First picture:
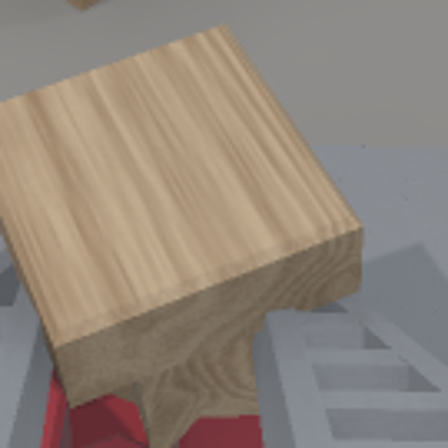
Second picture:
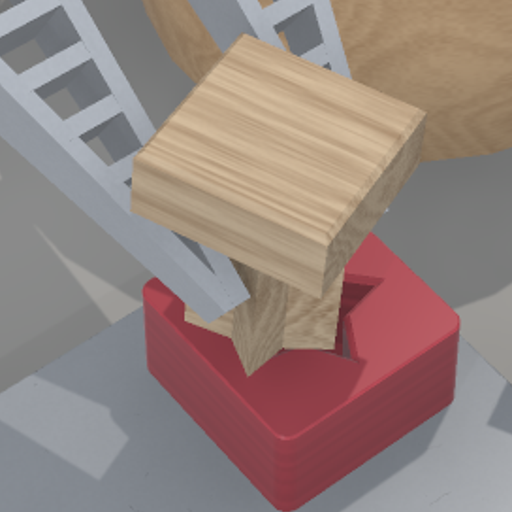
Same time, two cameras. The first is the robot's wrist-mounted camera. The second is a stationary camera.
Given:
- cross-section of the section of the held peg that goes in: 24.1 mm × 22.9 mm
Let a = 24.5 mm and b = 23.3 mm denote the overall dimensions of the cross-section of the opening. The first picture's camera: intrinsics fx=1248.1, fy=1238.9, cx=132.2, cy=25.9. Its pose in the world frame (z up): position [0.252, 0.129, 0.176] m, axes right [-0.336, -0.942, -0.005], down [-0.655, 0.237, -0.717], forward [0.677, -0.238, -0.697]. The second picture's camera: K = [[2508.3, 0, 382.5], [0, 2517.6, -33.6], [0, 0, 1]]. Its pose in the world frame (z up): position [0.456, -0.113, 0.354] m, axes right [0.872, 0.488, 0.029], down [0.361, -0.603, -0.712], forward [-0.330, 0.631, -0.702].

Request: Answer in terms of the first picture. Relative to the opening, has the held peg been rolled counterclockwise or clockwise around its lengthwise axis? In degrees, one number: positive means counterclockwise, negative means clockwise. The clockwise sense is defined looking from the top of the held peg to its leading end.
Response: 23
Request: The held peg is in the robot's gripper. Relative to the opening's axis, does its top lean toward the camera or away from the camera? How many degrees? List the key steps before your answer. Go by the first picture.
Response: Leading end at (178, 370)
30 mm back along its center line: (158, 229)
If it were straight, that would be at (184, 228)
The difference has a component of 0.1 px toward the camera
At about 7.34 px/mm, that's 0.1 / 7.34 = 0.0 mm
Its top leans asin(0.0 / 30) = 0° that way
=> 0°
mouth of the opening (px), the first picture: (121, 377)
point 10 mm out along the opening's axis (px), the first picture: (120, 335)
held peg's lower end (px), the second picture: (263, 316)
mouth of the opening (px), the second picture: (300, 304)
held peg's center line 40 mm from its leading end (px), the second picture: (282, 138)
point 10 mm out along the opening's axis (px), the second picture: (301, 265)
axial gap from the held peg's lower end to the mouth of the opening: 2.5 mm
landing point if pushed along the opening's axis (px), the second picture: (263, 326)
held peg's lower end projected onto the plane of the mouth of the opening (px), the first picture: (178, 380)
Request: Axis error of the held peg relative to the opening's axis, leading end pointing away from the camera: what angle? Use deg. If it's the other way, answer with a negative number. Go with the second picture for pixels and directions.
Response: -3
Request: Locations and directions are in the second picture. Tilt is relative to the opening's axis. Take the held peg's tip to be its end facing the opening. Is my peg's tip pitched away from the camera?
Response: No.
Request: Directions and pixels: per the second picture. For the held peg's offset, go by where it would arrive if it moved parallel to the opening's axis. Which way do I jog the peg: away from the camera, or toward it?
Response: away
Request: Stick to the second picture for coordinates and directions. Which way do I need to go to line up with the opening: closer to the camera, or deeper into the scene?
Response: Deeper into the scene.
